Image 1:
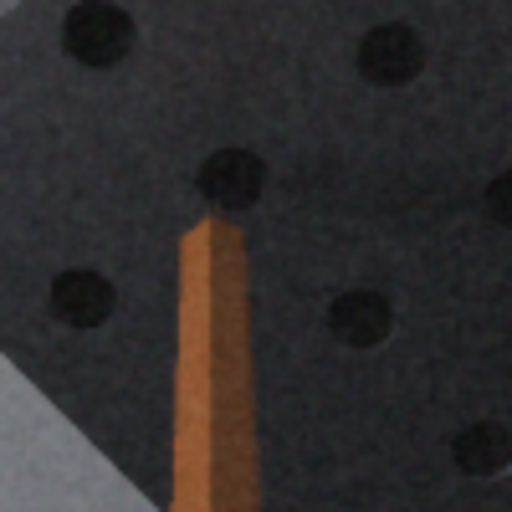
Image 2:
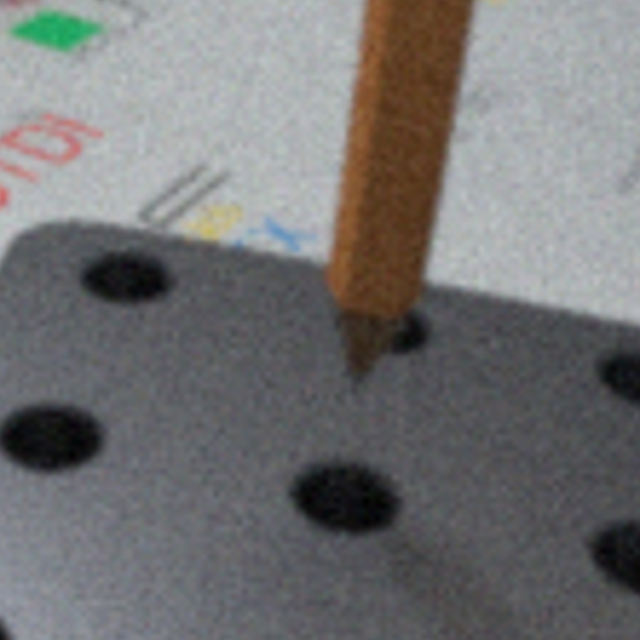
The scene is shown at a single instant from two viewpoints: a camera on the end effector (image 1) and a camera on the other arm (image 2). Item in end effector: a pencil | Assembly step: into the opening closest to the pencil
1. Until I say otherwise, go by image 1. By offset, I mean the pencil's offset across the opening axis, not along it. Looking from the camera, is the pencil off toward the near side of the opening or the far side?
Near side

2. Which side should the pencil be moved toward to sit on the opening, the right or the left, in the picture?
right
